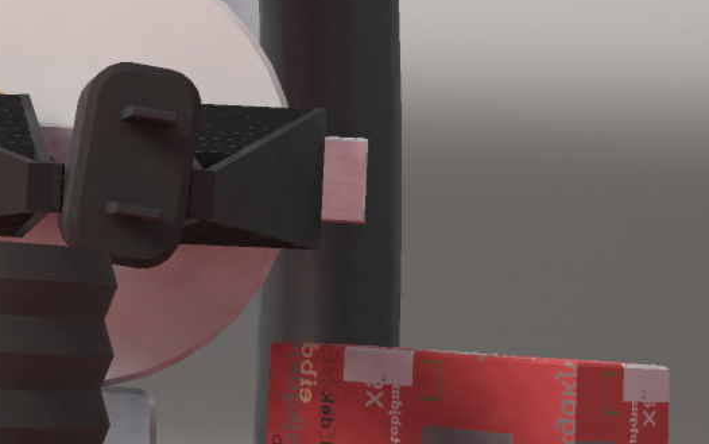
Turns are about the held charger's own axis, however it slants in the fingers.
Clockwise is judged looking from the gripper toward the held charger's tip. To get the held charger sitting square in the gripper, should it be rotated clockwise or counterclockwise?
Clockwise
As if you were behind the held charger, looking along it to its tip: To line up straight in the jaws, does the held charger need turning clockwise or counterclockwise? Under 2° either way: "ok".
Clockwise
